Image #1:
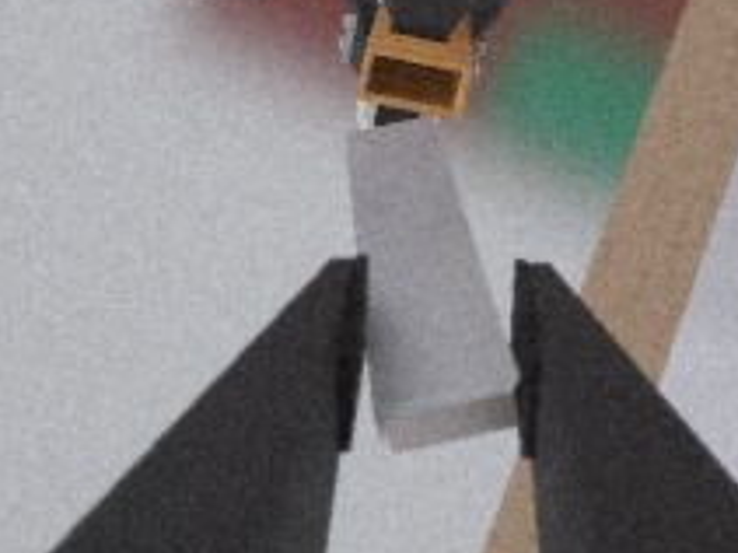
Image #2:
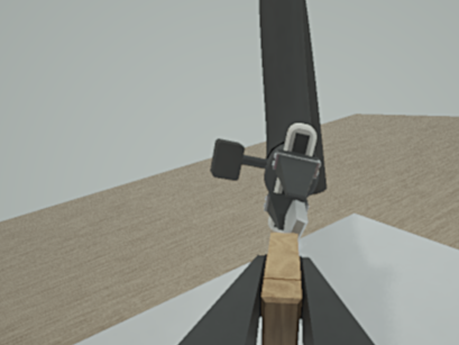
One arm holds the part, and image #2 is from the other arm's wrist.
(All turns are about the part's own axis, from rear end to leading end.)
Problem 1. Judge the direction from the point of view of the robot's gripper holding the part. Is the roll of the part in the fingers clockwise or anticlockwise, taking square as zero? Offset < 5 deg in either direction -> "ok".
Anticlockwise

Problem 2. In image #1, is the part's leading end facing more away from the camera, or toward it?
Away

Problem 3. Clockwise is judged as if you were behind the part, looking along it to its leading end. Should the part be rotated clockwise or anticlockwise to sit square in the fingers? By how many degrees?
Clockwise, 12 deg
